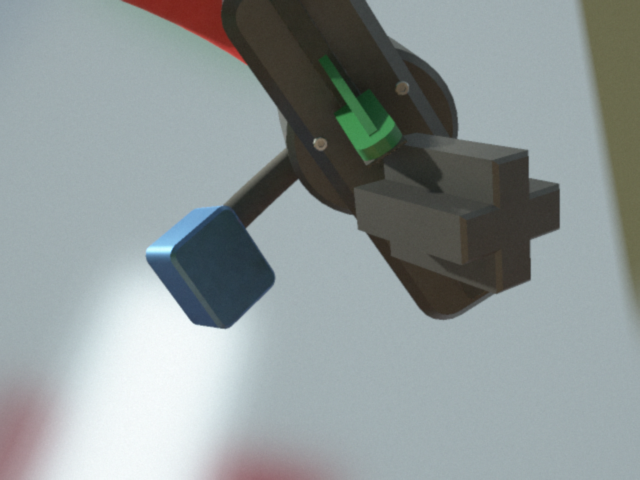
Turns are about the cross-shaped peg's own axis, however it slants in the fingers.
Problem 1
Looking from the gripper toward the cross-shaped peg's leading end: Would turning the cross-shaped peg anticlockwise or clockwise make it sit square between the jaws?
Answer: clockwise

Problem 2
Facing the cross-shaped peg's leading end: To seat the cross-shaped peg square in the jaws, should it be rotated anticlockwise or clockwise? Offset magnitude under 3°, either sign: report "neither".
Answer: anticlockwise

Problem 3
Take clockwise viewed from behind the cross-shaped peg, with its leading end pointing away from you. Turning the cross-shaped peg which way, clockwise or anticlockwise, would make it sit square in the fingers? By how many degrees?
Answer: clockwise, 27°

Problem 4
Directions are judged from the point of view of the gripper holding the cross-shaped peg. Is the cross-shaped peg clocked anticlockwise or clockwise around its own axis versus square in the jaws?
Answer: anticlockwise
